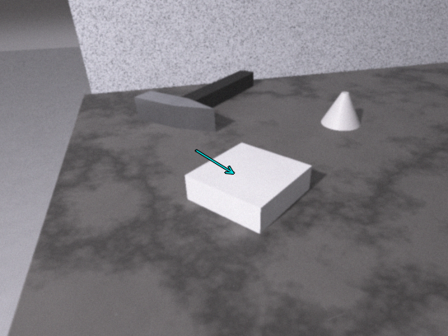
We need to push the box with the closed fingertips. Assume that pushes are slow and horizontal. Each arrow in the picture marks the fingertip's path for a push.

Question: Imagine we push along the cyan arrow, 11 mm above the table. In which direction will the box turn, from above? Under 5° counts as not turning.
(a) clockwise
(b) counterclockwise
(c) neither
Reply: c

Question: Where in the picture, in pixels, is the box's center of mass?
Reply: (249, 182)

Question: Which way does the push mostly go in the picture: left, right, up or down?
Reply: right
